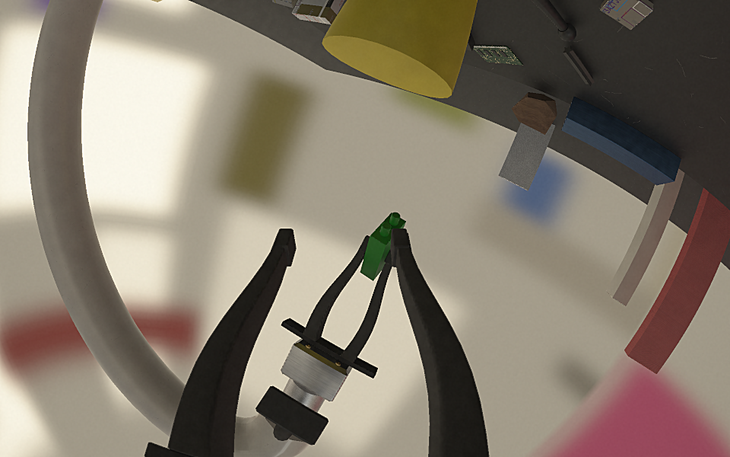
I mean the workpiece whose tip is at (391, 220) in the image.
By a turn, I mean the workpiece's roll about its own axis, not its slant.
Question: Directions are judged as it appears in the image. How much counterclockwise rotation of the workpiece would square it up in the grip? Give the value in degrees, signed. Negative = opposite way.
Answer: 7.1
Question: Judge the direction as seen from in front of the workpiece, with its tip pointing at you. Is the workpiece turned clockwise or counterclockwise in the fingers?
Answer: clockwise
